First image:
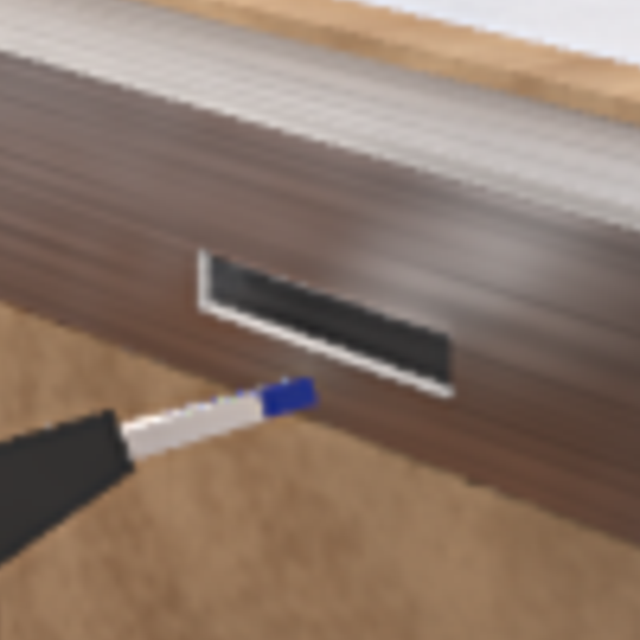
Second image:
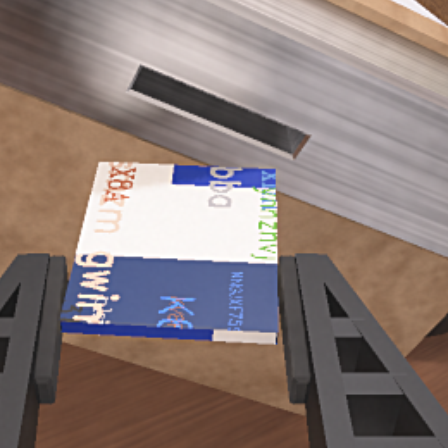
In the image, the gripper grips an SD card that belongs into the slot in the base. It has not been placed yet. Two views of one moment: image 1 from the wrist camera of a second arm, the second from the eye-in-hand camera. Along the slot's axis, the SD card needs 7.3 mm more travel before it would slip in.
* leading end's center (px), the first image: [226, 411]
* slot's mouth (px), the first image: [319, 321]
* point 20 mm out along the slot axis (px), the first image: [119, 392]
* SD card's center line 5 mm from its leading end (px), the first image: [172, 427]
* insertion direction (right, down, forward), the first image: [0.80, -0.26, 0.54]
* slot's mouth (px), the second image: [220, 114]
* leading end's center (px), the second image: [186, 170]
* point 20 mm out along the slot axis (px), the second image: [230, 204]
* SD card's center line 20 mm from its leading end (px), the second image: [176, 263]
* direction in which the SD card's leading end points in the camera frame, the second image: [0.08, -0.63, 0.77]
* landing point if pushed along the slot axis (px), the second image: [185, 140]
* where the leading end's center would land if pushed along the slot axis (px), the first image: [296, 385]
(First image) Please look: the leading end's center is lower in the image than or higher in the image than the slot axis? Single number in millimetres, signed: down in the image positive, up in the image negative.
4.0
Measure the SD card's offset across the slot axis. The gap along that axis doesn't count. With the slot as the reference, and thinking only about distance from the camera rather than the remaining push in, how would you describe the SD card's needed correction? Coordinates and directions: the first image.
Closer to the camera
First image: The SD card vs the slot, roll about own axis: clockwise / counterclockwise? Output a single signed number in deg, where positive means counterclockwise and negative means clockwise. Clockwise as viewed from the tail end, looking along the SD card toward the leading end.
26
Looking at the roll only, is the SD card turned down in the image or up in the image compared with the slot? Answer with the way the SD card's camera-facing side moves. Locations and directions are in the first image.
up
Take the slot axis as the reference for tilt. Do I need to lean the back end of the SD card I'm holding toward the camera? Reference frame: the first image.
Yes.
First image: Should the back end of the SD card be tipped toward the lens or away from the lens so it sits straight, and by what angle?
Toward the lens, 5°
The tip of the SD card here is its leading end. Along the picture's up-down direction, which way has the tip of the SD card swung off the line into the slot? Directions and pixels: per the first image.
Downward
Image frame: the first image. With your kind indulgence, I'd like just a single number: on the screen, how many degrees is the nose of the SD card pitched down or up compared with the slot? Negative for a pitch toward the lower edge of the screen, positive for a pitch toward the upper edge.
-3°
